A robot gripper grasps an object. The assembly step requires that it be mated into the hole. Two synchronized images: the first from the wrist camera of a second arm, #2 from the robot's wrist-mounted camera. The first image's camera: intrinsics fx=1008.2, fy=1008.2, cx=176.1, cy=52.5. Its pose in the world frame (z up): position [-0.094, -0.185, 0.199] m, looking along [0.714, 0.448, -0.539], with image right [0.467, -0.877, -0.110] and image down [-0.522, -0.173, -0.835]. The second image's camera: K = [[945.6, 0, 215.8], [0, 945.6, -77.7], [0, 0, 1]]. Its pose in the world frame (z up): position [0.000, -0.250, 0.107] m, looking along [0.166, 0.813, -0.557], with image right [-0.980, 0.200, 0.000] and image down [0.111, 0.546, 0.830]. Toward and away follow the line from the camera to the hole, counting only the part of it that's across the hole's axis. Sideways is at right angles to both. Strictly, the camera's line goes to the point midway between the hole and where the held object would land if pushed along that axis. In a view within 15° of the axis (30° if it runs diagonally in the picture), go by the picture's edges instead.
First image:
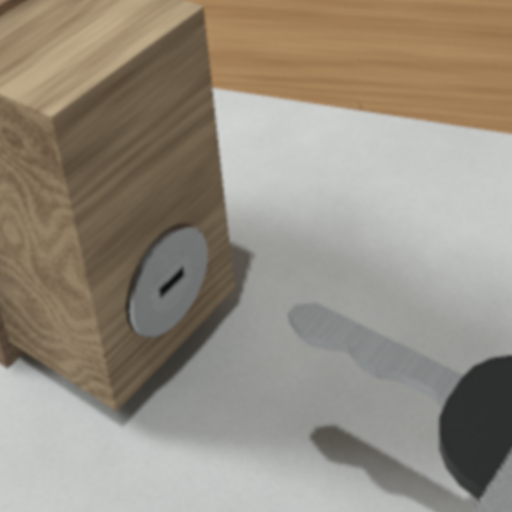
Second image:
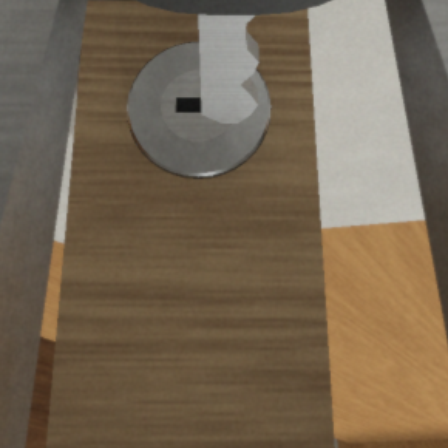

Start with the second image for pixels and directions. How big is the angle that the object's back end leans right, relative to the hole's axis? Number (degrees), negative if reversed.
0
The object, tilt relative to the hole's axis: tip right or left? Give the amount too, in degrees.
0 degrees
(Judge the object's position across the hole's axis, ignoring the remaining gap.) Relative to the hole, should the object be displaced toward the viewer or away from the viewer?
Away from the viewer
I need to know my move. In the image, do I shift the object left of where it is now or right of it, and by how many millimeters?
Left of it, 5 mm
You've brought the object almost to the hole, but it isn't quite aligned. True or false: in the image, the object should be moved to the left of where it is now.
True
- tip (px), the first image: (291, 313)
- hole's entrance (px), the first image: (171, 282)
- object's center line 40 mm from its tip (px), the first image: (497, 418)
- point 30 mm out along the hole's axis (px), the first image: (286, 343)
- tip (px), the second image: (229, 115)
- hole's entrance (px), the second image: (198, 105)
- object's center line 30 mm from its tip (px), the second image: (232, 11)
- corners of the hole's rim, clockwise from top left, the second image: (175, 97), (221, 97), (221, 113), (175, 113)
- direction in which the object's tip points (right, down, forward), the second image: [0.00, 0.56, 0.83]
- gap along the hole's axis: 36 mm
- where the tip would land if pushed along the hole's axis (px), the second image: (227, 196)
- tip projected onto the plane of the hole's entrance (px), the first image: (147, 239)
